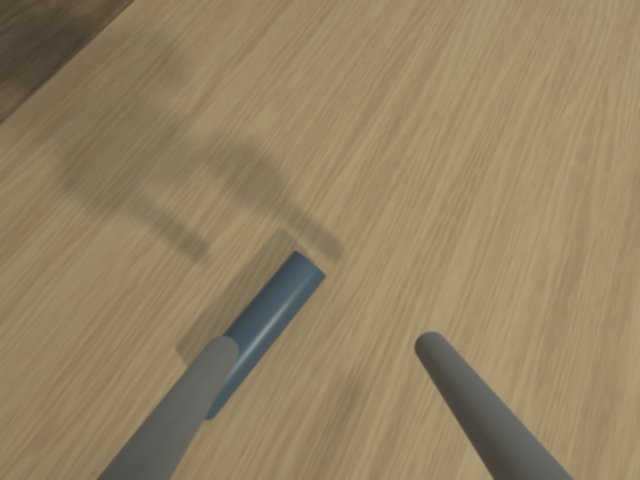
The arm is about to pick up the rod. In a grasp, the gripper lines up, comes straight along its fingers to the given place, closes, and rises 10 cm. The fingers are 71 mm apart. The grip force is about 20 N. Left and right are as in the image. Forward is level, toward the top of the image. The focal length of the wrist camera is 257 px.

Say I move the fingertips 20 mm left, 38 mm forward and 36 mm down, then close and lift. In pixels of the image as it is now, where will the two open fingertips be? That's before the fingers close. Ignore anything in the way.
[231, 273] and [352, 270]

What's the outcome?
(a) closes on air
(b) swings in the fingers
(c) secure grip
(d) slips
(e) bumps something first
d
